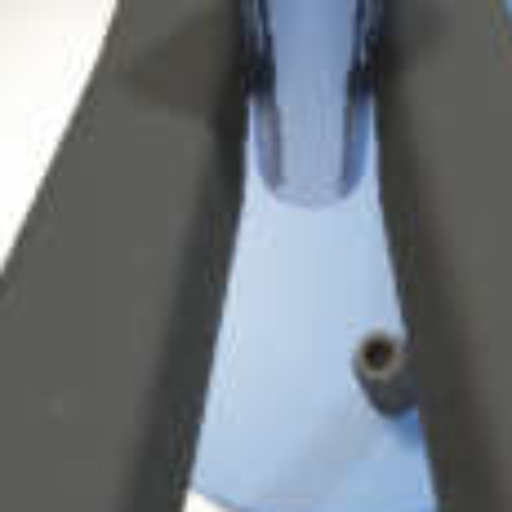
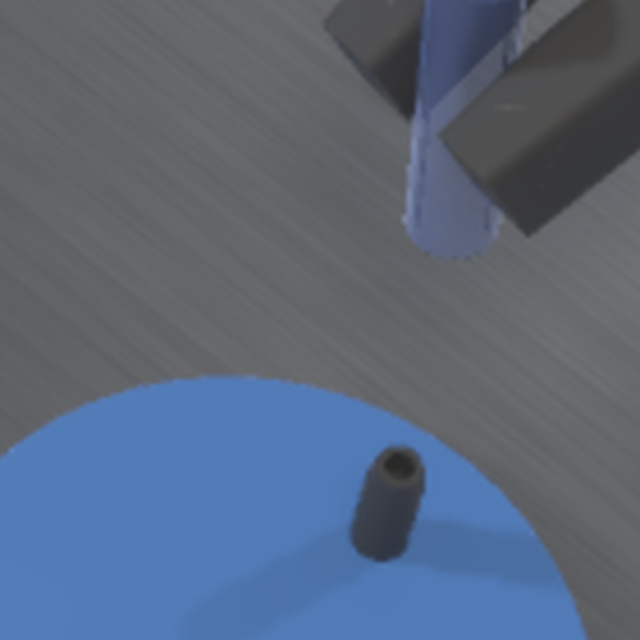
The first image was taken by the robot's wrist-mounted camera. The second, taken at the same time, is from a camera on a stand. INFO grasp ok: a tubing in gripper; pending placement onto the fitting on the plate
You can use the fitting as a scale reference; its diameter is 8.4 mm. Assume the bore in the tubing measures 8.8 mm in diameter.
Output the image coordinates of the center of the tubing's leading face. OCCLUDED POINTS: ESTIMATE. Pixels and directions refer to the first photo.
[311, 155]
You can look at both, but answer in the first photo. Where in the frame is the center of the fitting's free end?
[378, 355]
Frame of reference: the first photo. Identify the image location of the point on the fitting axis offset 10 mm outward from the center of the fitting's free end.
[371, 337]
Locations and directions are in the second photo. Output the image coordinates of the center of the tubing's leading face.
[452, 223]
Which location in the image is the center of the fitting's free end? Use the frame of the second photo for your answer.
[400, 466]
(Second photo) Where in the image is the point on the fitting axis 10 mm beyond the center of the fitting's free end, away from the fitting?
[410, 430]
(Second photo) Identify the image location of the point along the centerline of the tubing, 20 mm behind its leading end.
[462, 121]
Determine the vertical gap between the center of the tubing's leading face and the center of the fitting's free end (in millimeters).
67.8
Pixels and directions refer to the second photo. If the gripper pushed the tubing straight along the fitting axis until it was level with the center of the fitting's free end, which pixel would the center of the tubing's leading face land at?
[375, 482]
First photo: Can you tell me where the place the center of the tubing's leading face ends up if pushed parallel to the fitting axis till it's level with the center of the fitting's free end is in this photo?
[378, 322]
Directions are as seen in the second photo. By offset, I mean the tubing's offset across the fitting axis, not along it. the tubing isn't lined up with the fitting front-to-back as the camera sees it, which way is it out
forward, toward the camera
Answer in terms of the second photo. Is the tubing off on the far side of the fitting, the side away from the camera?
No
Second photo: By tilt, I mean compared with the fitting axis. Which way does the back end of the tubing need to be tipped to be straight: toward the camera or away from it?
The back end needs to be tipped toward the camera.
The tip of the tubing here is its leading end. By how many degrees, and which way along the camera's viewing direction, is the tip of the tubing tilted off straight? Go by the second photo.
5° toward the camera
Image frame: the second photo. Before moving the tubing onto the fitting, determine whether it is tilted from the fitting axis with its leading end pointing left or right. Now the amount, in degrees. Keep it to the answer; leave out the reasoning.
6 deg right
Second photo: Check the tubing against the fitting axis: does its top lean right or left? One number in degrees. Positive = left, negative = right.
6
